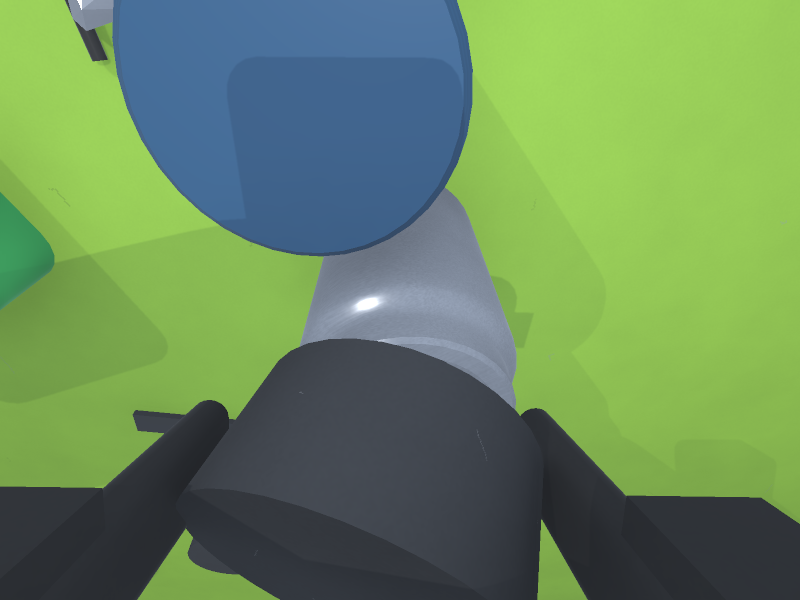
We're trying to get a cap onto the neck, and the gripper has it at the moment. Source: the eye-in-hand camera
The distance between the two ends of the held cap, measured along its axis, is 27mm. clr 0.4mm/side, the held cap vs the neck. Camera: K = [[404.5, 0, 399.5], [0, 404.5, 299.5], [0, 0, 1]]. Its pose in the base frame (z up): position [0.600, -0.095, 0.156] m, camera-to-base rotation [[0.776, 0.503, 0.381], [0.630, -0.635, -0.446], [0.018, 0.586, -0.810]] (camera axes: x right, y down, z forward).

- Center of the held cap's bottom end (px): (395,441)
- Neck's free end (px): (409,420)
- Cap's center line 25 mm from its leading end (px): (346,575)
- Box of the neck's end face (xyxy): [305, 344, 512, 476]
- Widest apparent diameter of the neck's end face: 207 px
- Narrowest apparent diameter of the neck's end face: 132 px
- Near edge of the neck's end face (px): (408,343)
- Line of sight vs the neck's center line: 52°
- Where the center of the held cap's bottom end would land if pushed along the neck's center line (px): (394,391)
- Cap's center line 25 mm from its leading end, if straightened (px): (396,580)
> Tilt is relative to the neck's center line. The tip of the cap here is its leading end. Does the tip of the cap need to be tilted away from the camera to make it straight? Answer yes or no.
yes
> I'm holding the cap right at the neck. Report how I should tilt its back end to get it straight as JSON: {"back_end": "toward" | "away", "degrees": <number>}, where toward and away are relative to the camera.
{"back_end": "toward", "degrees": 3}
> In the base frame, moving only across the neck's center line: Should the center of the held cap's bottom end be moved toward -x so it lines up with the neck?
No
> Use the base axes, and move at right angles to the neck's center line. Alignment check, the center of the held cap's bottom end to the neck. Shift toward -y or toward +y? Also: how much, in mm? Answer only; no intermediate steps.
-y, 6.0 mm
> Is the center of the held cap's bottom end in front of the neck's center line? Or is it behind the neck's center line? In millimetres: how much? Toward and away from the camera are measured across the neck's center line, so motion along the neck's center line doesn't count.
In front, 10.7 mm
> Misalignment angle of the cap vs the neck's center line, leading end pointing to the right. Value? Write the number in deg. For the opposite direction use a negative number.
19
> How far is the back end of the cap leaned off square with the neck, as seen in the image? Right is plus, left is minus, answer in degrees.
-19°
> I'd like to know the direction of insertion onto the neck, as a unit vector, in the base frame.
[0.00, 0.00, -1.00]
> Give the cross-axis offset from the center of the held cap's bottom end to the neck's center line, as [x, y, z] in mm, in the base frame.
[9.4, -6.0, 0.0]
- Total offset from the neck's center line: 11.2 mm
